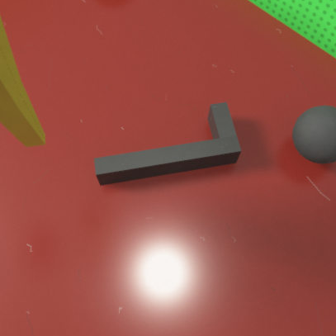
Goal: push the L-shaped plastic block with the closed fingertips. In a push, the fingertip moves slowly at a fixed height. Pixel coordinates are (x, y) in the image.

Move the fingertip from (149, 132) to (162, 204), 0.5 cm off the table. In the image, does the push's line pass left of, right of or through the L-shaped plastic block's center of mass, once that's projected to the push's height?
Left of it

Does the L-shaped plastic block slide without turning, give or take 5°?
No
